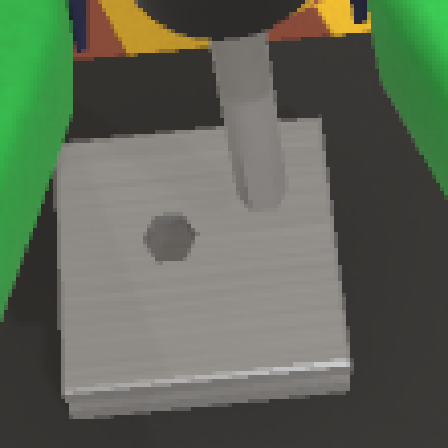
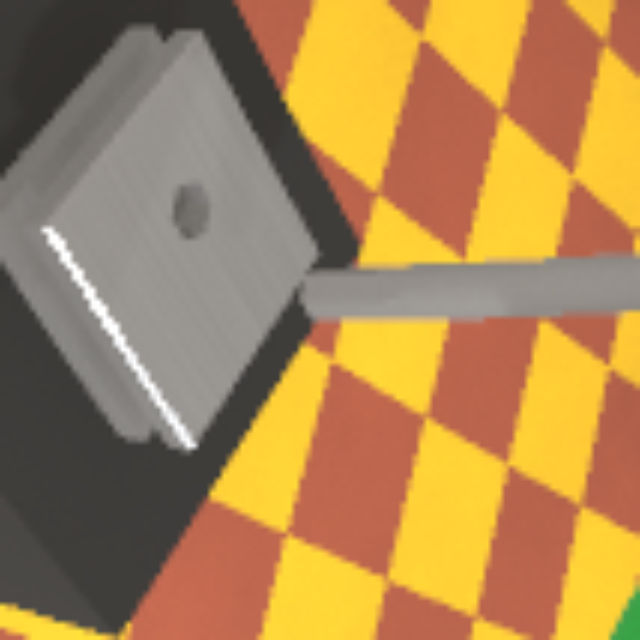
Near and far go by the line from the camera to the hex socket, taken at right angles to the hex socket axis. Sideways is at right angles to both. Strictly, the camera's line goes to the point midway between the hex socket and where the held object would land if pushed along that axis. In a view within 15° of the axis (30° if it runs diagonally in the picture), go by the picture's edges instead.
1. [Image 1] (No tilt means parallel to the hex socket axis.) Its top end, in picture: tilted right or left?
left
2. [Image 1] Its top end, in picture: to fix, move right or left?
right
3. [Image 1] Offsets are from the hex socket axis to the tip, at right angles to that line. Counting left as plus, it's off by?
-9.4 mm
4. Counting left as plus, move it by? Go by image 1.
9.4 mm
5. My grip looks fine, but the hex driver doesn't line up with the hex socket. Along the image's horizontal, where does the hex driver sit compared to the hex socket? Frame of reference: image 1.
To the right of it.
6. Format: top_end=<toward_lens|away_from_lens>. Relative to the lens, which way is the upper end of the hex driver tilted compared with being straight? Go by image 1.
top_end=away_from_lens
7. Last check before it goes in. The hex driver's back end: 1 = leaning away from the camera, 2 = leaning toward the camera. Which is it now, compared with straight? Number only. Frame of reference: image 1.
1
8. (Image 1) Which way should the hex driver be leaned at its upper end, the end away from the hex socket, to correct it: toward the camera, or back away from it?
Toward the camera
